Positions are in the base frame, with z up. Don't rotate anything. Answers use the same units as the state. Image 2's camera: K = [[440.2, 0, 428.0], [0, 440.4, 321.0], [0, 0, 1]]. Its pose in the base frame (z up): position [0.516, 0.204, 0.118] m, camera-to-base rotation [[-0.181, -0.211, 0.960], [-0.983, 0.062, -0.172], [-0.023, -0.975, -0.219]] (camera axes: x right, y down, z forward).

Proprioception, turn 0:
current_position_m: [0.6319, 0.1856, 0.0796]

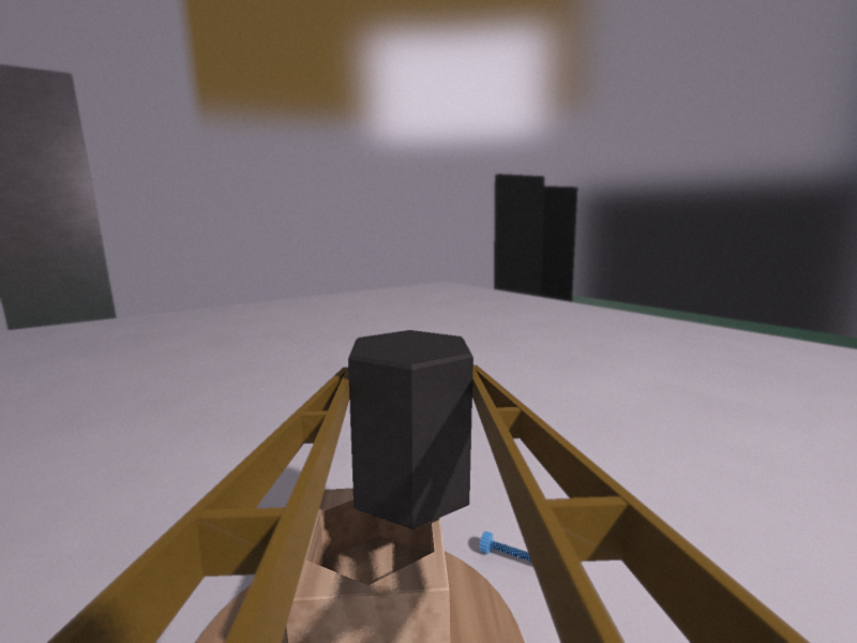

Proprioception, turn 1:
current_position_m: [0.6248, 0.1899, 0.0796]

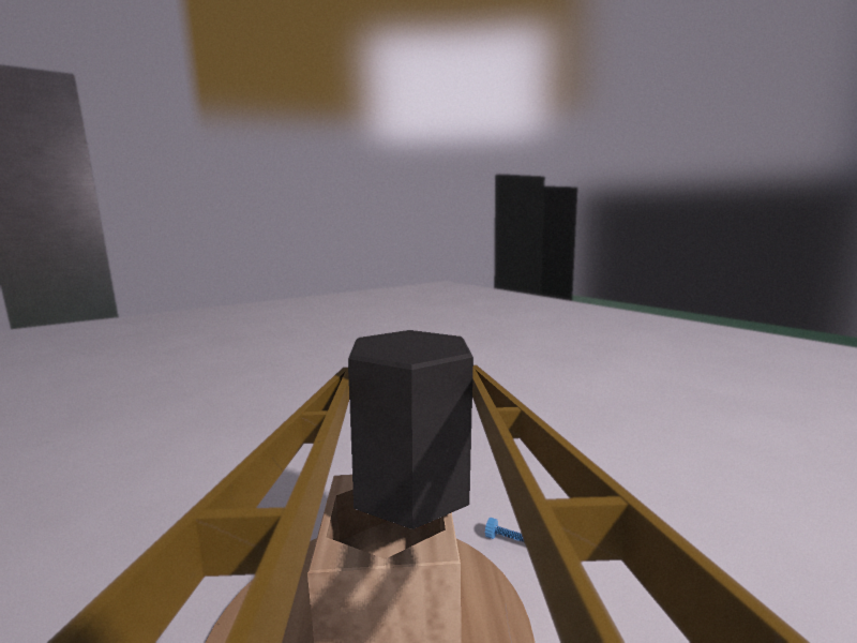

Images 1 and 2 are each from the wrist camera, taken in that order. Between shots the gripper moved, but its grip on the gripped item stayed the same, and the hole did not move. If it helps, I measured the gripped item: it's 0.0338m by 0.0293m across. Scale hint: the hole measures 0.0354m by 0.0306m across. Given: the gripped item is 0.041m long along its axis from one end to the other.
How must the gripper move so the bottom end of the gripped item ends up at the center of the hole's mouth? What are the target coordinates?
[0.6265, 0.1967, 0.0727]

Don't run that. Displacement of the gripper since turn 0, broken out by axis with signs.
[-0.0071, 0.0043, 0.0000]

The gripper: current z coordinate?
0.0796 m
